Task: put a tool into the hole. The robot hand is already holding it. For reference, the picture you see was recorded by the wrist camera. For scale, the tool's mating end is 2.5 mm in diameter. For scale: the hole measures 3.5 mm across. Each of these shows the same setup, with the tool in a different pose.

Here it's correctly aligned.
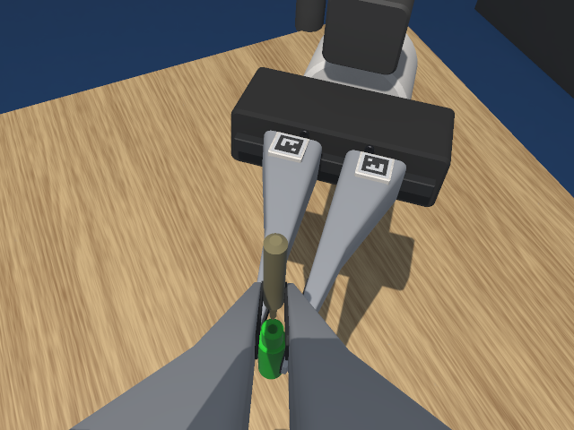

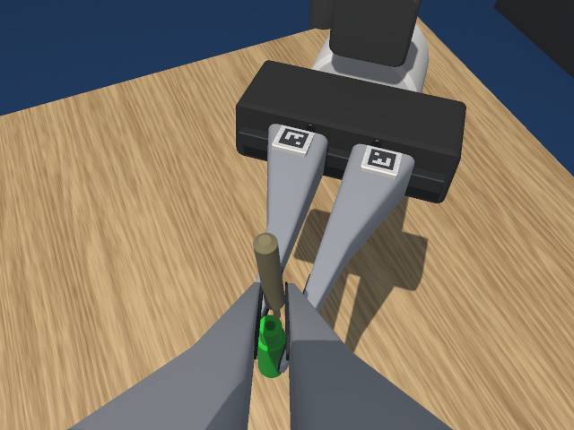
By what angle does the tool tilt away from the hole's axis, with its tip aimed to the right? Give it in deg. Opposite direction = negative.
3.7

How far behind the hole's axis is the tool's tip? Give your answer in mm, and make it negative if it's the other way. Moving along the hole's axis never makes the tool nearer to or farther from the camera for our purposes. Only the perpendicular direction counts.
1.1

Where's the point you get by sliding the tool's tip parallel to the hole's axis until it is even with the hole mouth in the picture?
x=278, y=321

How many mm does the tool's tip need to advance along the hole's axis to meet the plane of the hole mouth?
1.8 mm

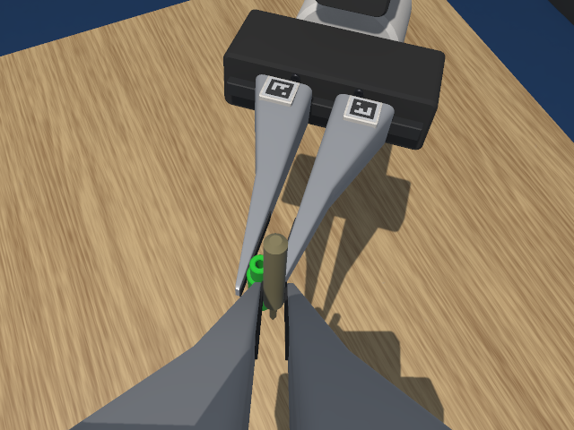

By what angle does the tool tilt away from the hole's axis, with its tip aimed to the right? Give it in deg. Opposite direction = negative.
-0.8

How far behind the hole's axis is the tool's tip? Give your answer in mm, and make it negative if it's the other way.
-25.2

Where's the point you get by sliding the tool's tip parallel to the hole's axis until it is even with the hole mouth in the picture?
x=272, y=328

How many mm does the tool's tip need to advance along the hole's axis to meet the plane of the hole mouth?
10.6 mm

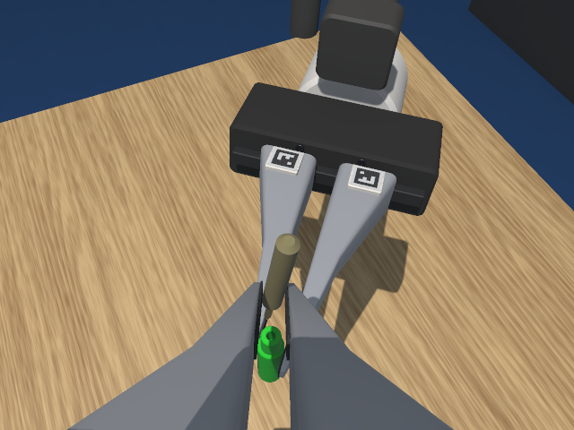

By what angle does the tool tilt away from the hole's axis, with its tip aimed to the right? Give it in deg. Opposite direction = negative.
-6.2

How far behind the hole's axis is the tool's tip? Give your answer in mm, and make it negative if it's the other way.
-2.9

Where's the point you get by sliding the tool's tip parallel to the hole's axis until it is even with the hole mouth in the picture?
x=266, y=342

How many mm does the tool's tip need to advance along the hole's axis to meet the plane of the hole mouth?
22.2 mm
